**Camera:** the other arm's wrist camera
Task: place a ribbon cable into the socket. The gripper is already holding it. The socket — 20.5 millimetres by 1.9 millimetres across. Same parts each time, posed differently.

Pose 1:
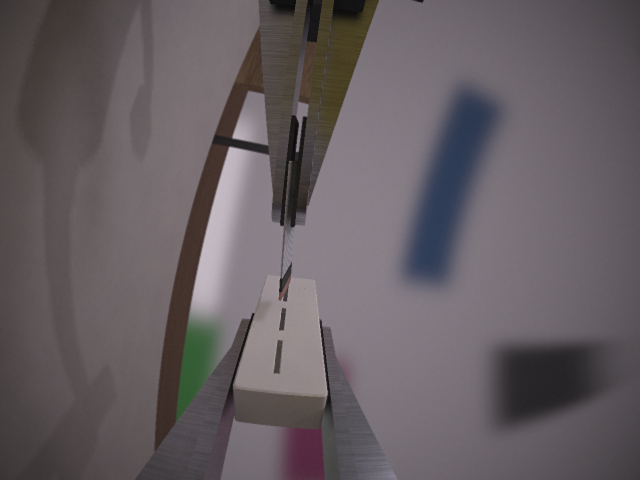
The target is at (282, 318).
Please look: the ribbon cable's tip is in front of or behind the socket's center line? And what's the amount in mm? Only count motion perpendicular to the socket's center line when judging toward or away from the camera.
Behind, 8.1 mm
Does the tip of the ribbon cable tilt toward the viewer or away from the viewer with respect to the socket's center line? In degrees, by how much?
Away, 4°

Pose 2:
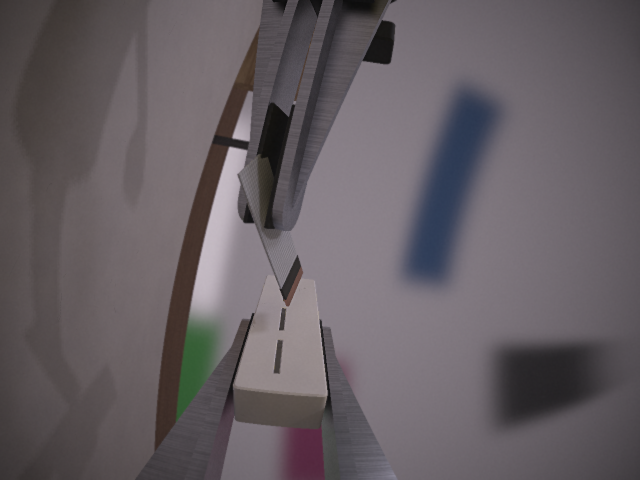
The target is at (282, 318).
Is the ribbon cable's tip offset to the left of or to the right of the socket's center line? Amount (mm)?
Right, 4.1 mm
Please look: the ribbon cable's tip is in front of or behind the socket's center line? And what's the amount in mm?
In front, 0.3 mm
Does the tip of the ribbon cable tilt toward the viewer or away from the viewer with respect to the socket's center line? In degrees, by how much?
Away, 22°

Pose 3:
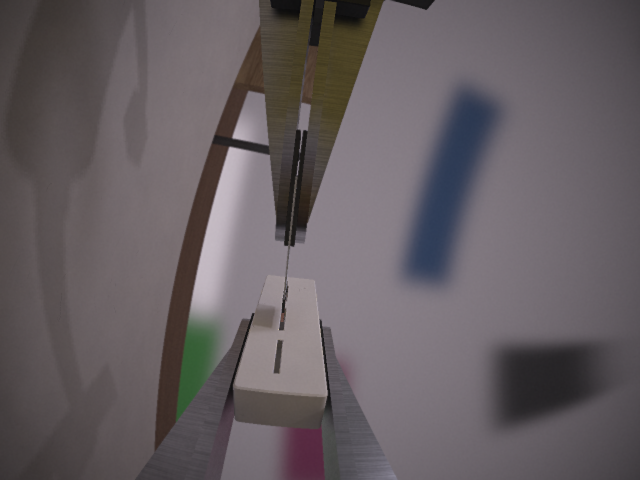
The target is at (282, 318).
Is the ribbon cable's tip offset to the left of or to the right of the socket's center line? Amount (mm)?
0.0 mm
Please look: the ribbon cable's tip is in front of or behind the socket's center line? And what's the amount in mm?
0.0 mm
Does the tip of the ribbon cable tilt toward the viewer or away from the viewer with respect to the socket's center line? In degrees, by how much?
0°

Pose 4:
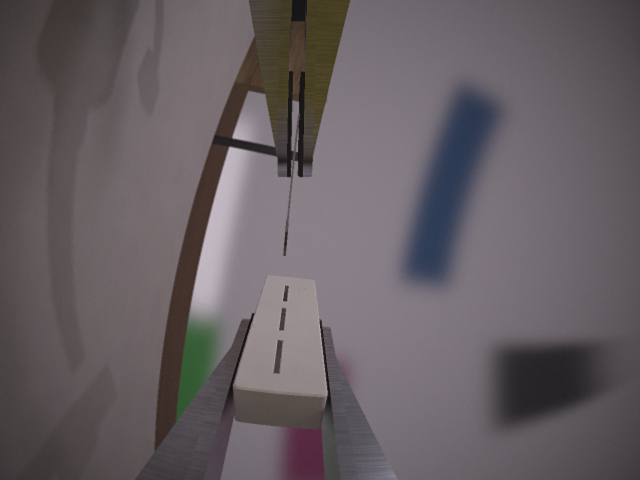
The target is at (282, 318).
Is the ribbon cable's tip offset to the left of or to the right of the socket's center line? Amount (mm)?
Left, 1.8 mm
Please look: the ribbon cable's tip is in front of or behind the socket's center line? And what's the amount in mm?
Behind, 12.1 mm
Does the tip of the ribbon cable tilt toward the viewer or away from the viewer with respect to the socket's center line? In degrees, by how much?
Away, 6°

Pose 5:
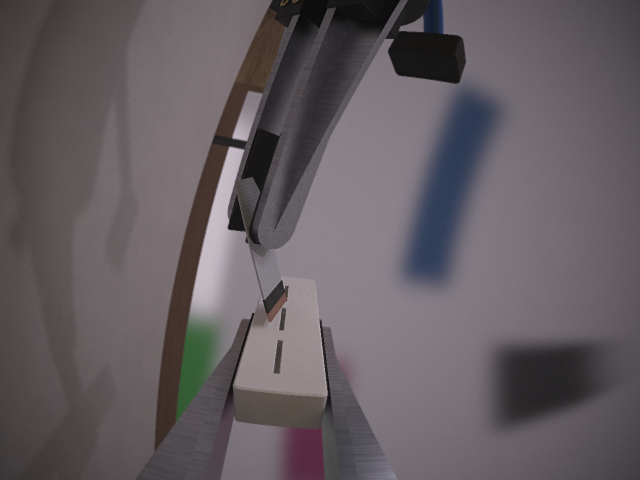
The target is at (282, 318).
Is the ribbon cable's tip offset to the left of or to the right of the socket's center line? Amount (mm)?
Left, 2.2 mm
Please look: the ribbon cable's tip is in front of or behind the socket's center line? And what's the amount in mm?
Behind, 0.3 mm
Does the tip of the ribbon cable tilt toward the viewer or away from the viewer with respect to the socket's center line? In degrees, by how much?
0°

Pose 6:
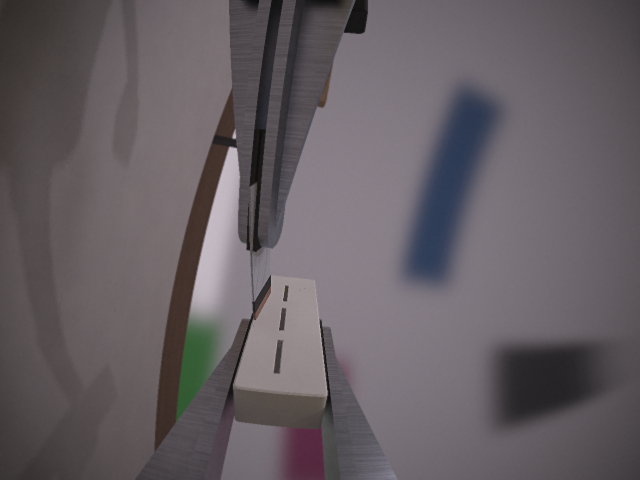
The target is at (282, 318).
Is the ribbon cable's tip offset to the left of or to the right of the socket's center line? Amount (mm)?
Left, 9.1 mm
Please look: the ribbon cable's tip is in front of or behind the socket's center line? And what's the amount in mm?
Behind, 3.6 mm
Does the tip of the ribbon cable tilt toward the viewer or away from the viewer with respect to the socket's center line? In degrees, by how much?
Away, 15°

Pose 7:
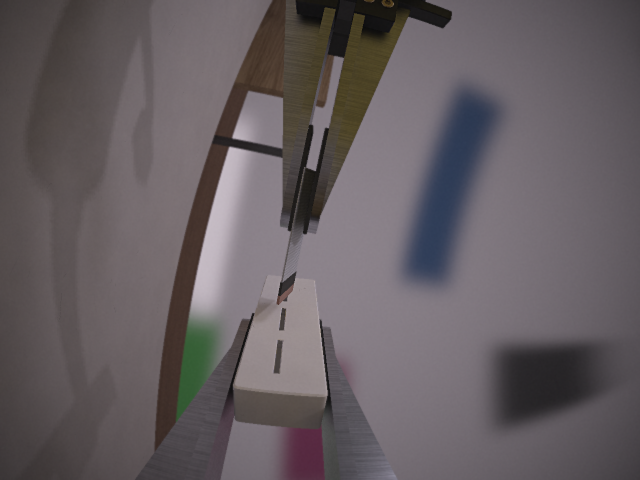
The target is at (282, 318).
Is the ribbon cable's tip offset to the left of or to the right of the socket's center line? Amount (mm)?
Right, 0.2 mm
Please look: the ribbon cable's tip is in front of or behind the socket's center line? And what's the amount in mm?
Behind, 6.6 mm
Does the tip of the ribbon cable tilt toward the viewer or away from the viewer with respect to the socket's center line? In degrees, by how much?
Toward, 2°

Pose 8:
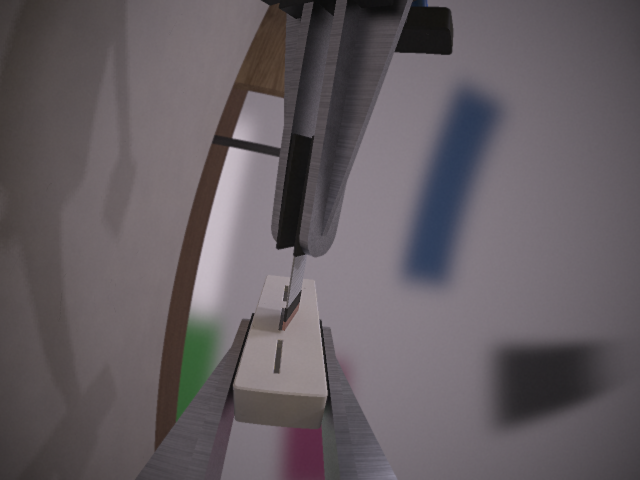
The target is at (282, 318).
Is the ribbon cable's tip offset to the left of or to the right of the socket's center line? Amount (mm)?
Right, 3.5 mm
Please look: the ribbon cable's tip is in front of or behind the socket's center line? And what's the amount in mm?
In front, 3.5 mm
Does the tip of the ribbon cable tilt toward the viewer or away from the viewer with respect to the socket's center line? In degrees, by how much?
Away, 2°
